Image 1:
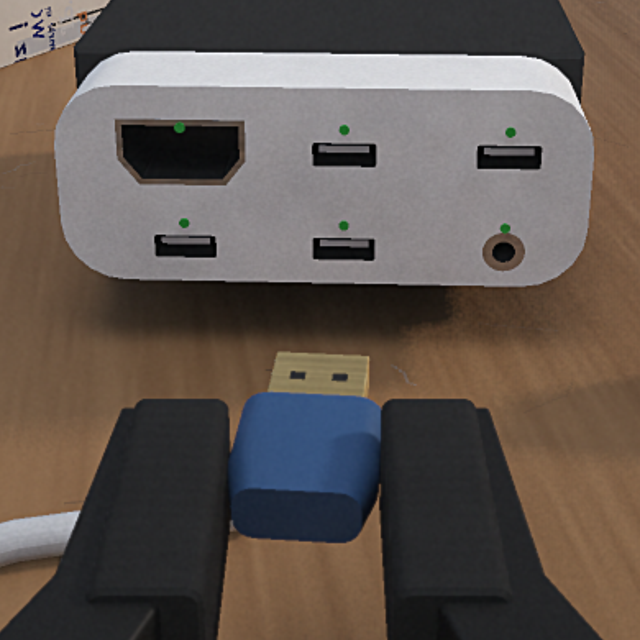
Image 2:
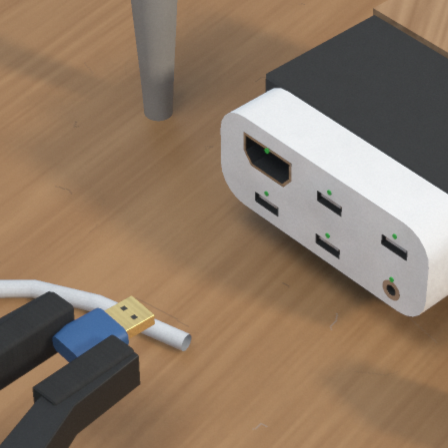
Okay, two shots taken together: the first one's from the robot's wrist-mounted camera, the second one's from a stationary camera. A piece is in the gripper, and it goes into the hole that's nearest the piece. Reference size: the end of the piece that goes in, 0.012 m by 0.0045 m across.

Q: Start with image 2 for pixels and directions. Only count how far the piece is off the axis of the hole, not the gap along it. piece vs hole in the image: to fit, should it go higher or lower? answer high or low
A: low
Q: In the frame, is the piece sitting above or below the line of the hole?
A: Above
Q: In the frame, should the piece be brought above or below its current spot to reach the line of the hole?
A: Below
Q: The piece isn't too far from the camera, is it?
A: No, it isn't.
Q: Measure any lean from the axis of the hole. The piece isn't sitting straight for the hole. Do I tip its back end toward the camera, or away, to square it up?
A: Toward
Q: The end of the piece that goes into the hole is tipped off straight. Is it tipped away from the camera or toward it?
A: toward
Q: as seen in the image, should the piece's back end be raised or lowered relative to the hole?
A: it should be lowered.
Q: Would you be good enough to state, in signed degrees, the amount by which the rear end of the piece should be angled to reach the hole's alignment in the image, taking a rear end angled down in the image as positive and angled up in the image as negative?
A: +2°
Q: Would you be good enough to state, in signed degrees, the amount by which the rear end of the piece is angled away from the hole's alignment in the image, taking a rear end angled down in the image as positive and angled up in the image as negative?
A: -2°
